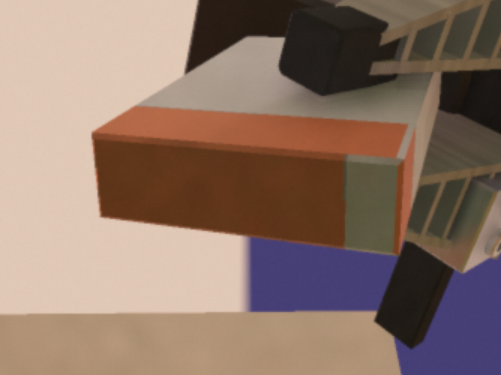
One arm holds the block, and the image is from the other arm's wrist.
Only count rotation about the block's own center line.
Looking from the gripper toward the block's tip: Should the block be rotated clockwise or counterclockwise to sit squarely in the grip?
counterclockwise
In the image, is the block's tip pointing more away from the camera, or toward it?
toward
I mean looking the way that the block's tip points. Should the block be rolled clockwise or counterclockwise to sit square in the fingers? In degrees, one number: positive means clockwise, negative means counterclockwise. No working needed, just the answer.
-15.1
